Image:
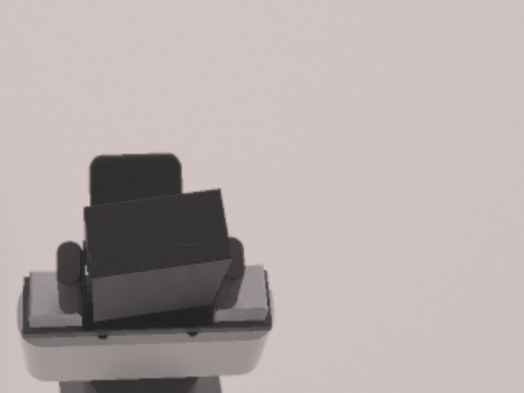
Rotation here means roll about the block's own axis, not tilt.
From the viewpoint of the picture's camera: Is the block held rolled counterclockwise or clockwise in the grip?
counterclockwise

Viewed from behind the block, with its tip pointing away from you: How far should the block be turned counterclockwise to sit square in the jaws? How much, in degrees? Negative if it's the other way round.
6

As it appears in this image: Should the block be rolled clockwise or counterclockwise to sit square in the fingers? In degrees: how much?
6 degrees clockwise

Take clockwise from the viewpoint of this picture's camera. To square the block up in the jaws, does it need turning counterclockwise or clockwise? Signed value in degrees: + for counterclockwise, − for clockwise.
-6
